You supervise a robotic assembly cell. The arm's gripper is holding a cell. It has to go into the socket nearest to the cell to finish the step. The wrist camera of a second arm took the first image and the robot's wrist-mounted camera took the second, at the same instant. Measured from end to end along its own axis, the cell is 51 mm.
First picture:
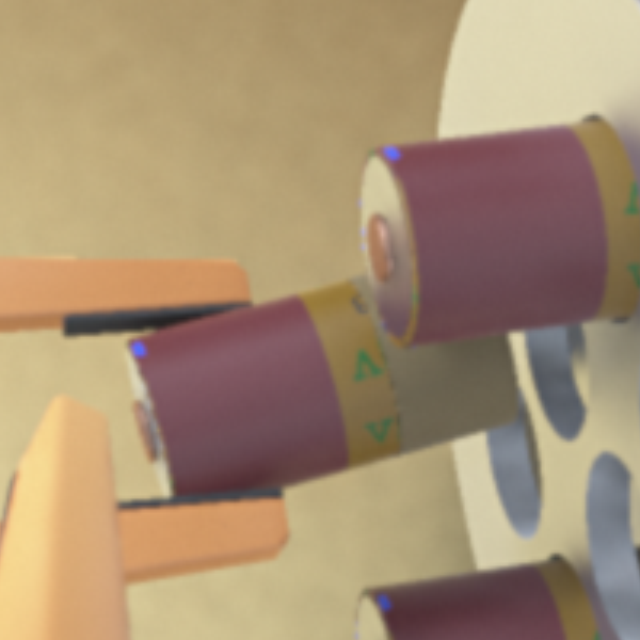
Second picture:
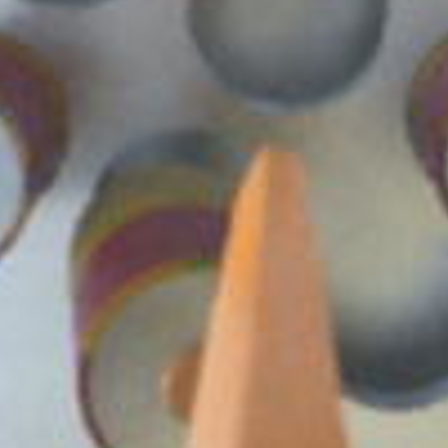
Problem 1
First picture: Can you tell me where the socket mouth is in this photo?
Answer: (554, 345)
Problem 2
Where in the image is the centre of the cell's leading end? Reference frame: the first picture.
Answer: (487, 335)
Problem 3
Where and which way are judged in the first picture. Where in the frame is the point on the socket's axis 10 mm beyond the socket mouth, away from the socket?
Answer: (487, 354)
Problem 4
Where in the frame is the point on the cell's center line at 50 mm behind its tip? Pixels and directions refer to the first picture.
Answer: (149, 430)
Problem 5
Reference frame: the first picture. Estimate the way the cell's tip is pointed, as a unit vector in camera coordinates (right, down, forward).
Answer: [0.96, -0.26, 0.12]
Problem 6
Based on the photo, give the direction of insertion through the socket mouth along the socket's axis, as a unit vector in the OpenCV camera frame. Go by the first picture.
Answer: [0.98, -0.12, 0.15]
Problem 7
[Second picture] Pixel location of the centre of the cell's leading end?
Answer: (167, 259)
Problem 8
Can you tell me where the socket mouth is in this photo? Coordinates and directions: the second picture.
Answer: (187, 227)
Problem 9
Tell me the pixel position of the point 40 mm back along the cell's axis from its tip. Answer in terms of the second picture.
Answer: (197, 353)
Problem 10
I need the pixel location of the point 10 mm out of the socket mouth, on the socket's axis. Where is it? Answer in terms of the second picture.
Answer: (183, 248)
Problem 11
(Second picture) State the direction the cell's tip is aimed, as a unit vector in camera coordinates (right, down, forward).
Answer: [-0.19, -0.10, 0.98]
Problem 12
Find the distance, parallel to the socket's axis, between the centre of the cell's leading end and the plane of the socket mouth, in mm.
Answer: 9.5 mm
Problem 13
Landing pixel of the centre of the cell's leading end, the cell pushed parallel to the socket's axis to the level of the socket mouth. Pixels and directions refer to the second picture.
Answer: (171, 239)
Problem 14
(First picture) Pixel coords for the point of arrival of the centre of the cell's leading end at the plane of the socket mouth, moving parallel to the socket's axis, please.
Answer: (550, 326)
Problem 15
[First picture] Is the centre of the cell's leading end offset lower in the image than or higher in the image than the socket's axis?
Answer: higher
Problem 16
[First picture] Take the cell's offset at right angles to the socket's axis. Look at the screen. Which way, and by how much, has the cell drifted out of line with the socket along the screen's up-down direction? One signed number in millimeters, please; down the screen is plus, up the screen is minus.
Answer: -2.8 mm
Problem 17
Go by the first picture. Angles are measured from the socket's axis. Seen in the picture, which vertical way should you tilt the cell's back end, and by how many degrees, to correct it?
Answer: Up, 8°
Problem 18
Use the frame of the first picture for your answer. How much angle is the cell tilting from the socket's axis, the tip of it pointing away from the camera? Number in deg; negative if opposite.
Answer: -3
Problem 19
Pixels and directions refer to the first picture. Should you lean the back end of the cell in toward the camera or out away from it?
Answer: toward
